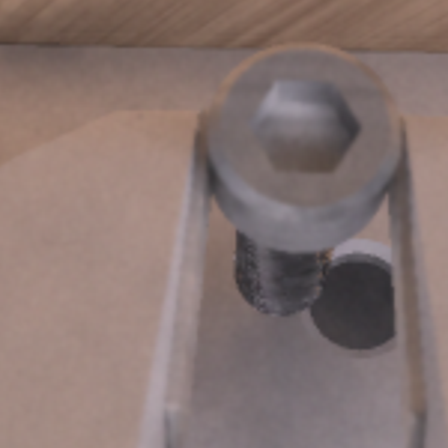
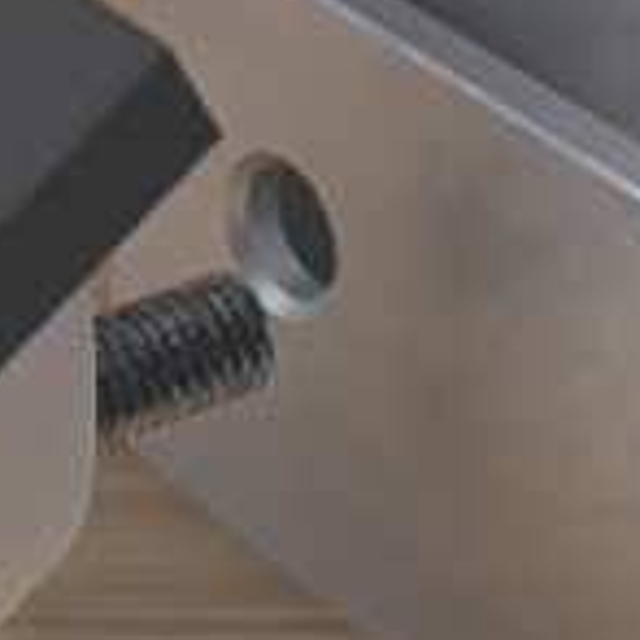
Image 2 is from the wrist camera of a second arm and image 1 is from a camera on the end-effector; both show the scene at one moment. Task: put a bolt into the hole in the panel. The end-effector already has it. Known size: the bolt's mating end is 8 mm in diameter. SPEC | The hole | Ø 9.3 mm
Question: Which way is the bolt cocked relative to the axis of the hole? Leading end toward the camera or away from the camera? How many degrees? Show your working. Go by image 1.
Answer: If it were straight, the bolt would be seen about 16° from end-on
It's seen about 16° from end-on
Its rear end leans 16 - 16 = 0°
Final answer: 0 degrees

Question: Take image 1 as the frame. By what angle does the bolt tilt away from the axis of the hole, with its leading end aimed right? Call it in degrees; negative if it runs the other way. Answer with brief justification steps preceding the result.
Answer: Leading end at [280, 273]
30 mm back along its center line: [302, 145]
If it were straight, that would be at [277, 142]
The difference has a component of 24.7 px right
At about 15.34 px/mm, that's 24.7 / 15.34 = 1.6 mm
Its rear end leans asin(1.6 / 30) = 3° that way, so its leading end points left
Final answer: -3

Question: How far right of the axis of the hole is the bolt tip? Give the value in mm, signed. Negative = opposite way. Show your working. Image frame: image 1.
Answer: Leading end at [280, 273], hole at [359, 297]
Gap along the axis ≈ 9.2 mm
Pushed straight in, it lands at [281, 301]
Its miss has a component of 77.6 px left
Scale that way ≈ 10.95 px/mm
Offset = 77.6 / 10.95 = 7.1 mm
Final answer: -7.1
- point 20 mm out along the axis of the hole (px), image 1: [371, 229]
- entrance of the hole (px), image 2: [279, 237]
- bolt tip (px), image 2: [239, 329]
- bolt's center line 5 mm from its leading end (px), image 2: [172, 353]
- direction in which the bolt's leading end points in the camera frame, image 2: [0.86, -0.37, 0.35]
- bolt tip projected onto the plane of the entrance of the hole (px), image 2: [352, 281]
